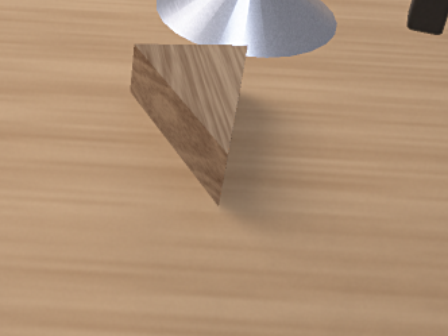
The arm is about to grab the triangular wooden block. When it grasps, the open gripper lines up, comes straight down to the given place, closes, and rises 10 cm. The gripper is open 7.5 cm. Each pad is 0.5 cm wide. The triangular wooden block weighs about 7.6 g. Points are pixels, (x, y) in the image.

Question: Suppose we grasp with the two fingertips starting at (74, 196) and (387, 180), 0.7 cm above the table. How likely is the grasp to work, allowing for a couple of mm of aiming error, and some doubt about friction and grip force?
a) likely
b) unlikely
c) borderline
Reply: c
